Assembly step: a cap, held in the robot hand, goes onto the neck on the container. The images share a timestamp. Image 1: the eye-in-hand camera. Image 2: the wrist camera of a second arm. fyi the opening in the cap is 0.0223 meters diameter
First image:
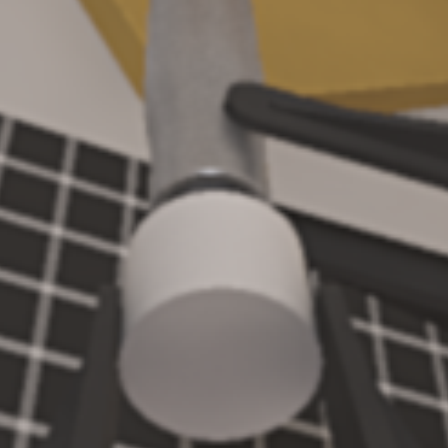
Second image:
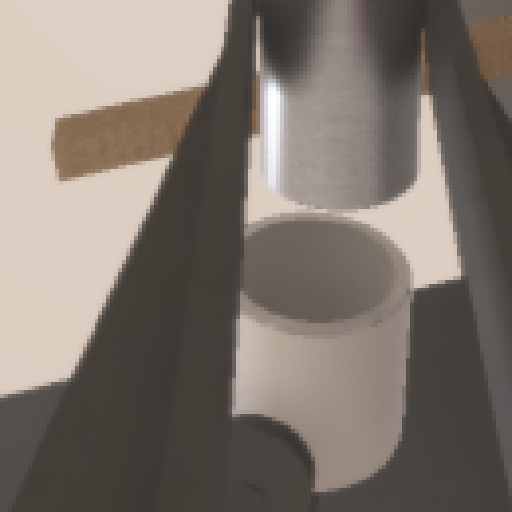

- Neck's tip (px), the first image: (211,222)
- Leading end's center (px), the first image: (214,263)
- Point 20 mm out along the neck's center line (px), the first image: (215,303)
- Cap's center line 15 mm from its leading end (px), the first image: (217,329)
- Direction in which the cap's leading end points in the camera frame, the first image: [0.02, -0.47, 0.88]
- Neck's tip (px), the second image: (339,167)
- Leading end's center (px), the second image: (313,266)
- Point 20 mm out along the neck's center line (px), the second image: (338,304)
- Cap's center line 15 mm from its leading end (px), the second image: (308,364)
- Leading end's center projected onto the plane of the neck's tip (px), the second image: (313,163)
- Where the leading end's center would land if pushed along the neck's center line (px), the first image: (211,205)
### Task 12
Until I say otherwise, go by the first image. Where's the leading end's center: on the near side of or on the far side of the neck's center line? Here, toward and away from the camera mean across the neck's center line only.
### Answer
Near side
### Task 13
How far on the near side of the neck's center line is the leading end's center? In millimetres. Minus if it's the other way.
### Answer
4
